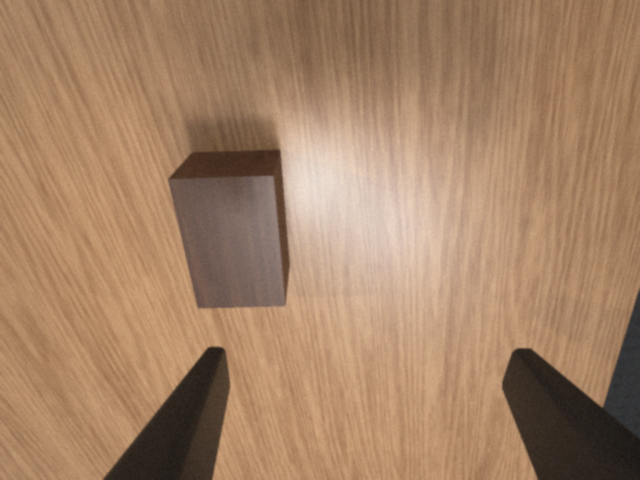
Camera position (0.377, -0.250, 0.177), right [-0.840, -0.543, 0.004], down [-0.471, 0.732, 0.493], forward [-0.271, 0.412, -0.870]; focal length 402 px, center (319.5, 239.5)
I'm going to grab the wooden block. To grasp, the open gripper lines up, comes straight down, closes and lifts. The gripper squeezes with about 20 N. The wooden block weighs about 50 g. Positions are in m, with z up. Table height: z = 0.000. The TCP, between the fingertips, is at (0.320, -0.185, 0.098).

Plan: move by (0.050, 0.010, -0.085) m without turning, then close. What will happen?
It's held firmly, and lifts cleanly.

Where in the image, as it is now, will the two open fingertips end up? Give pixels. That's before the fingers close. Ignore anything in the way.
(152, 186) and (328, 187)

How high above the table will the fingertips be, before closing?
0.012 m

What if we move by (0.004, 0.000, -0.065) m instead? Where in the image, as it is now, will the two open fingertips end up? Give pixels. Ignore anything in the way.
(250, 242) and (435, 243)

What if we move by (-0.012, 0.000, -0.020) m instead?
(272, 333) and (507, 334)

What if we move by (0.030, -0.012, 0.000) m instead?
(138, 289) and (454, 291)

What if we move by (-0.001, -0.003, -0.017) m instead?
(245, 319) and (493, 320)

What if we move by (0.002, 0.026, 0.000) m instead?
(183, 416) and (438, 417)

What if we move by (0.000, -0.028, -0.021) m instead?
(285, 254) and (547, 256)

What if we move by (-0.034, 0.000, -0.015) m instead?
(330, 371) and (561, 372)

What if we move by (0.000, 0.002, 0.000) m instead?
(224, 371) and (501, 372)
